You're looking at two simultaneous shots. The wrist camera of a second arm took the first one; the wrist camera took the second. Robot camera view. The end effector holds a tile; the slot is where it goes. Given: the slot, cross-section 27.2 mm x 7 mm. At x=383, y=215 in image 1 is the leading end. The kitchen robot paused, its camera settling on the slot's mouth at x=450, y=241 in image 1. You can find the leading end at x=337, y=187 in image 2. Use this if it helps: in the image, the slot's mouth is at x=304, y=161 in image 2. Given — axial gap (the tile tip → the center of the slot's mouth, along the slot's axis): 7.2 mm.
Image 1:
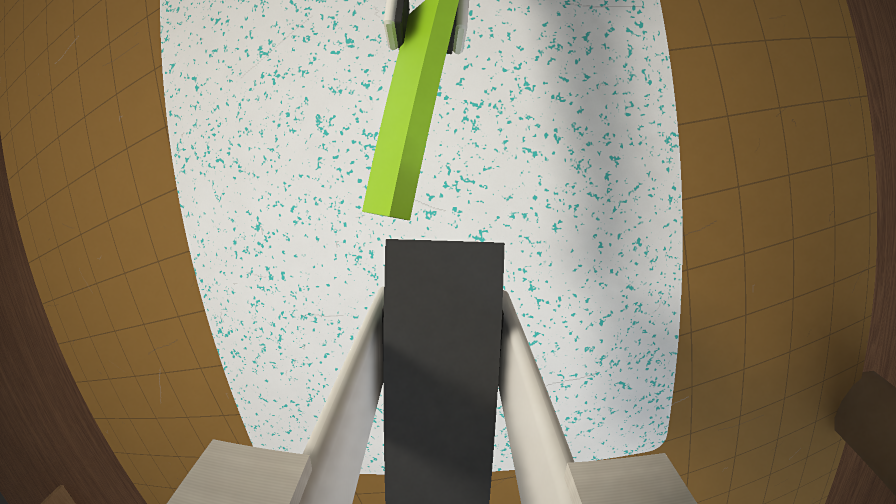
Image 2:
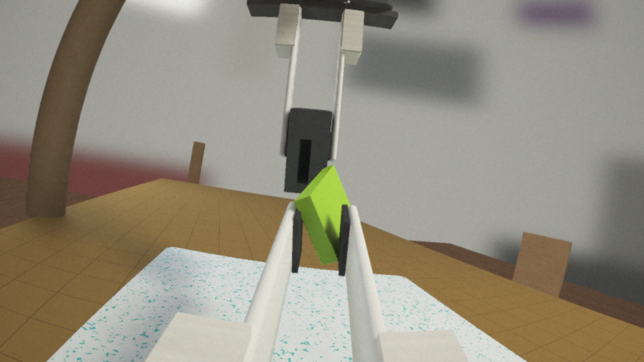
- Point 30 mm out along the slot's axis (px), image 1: x=454, y=135
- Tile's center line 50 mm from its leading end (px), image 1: x=417, y=65
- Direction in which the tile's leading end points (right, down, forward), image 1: [-0.20, 0.98, 0.05]
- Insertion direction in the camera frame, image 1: [-0.03, 1.00, 0.02]
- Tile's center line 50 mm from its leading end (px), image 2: x=325, y=212
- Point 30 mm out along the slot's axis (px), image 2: x=301, y=172
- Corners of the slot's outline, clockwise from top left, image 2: x=300, y=138, x=311, y=139, x=307, y=184, x=296, y=183
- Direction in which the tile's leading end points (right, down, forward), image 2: [0.15, -0.20, 0.97]
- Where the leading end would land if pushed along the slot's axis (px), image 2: x=336, y=184
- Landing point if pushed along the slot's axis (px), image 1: x=383, y=239

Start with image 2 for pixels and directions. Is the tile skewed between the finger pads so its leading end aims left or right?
Right

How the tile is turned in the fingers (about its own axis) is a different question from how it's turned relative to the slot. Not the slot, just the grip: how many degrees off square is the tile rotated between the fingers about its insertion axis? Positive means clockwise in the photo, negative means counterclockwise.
-26.1°

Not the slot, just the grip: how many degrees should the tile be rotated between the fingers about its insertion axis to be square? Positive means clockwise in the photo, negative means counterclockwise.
26.1°

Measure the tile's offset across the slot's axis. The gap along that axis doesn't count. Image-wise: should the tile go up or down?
Up

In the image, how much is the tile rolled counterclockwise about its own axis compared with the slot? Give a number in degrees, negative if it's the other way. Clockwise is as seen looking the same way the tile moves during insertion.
28.2

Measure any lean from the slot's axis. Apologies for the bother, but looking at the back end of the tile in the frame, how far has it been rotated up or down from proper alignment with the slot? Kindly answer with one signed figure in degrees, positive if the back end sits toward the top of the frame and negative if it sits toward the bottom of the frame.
+2.3°

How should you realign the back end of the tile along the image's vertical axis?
Tilt it down

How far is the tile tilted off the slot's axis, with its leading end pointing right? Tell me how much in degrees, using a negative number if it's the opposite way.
9.6

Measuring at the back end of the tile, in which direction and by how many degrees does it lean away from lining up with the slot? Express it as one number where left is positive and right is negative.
+9.6°
